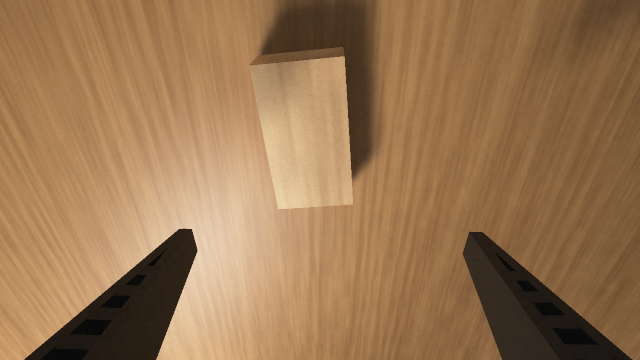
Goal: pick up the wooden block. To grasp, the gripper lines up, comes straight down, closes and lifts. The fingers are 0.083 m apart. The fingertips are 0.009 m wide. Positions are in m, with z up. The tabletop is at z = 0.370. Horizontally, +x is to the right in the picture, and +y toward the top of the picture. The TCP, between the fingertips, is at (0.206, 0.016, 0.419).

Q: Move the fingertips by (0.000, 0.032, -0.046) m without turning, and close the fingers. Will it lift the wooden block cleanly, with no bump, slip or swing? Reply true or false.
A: true

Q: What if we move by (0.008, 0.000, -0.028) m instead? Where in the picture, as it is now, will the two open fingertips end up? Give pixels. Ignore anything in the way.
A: (242, 190) and (462, 191)

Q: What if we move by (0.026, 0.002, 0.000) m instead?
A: (278, 236) and (555, 239)
